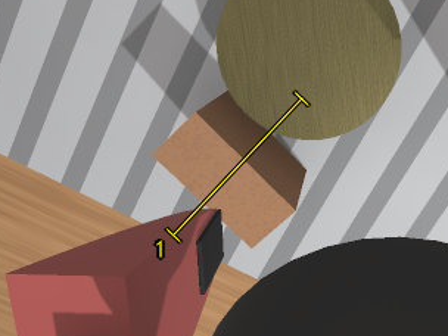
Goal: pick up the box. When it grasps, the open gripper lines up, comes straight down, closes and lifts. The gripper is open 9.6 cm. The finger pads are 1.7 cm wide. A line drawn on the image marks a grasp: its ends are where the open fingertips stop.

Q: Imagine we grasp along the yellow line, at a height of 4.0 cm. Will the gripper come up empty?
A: No
